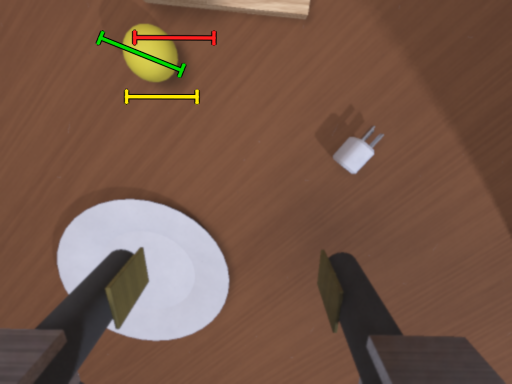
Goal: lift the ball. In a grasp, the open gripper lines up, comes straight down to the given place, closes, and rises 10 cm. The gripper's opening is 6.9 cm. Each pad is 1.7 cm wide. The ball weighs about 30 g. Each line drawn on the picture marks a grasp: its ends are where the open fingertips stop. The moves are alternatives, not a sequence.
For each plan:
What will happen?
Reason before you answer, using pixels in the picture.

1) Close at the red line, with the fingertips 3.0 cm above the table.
Open fingertips: [134, 37] and [213, 38]
Way in: a finger hits the ball at [128, 44].
Answer: A finger hits the ball on the way in.

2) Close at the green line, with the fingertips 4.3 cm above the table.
Open fingertips: [100, 37] and [181, 70]
Way in: clear.
The fingers overlap it by 0.3 cm from their tips.
They meet a corner or a slope.
That's too steep for friction to hold.
Answer: It slips out of the fingers as they lift.
